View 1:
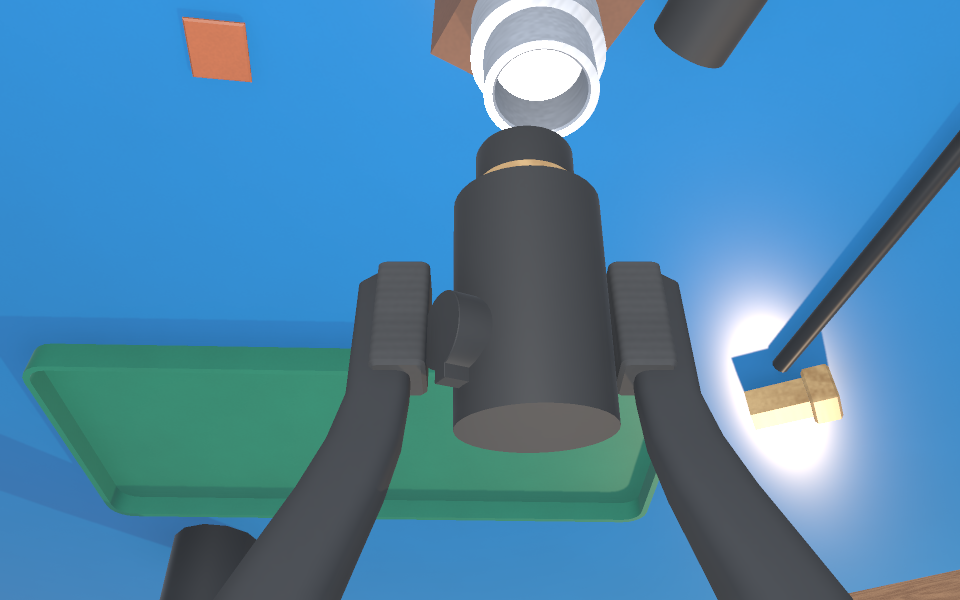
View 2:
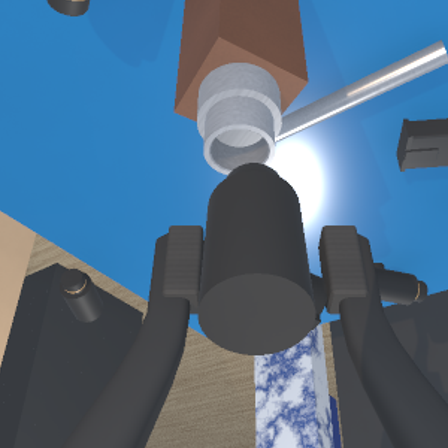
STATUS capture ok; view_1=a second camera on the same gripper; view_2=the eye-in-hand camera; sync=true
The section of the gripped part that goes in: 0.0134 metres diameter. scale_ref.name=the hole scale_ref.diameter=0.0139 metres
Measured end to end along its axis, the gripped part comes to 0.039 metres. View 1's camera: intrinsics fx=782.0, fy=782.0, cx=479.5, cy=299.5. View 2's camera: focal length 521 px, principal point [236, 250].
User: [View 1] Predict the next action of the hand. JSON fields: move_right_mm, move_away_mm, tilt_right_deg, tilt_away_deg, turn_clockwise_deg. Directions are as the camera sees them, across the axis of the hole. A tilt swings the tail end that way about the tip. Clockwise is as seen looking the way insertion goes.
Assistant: {"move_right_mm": 3.2, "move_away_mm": -1.3, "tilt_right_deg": 1, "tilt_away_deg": -16, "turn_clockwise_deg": 0}
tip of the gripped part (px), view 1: [523, 155]
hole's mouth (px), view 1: [541, 93]
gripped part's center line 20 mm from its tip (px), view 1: [529, 282]
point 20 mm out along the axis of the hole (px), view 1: [549, 178]
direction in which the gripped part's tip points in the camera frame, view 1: [-0.01, -0.89, 0.45]
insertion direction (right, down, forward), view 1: [0.00, -0.73, 0.68]
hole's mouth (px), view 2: [239, 152]
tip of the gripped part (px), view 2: [253, 187]
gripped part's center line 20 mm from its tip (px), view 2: [254, 243]
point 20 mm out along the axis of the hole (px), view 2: [239, 217]
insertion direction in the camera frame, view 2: [0.00, -0.82, 0.57]
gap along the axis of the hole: 12.8 mm
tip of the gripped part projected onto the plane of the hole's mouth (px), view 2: [252, 147]
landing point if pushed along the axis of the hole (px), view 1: [520, 103]
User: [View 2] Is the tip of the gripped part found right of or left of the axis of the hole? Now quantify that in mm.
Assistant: 3.1 mm right
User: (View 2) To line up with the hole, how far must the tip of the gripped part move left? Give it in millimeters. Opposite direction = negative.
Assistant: 3.1
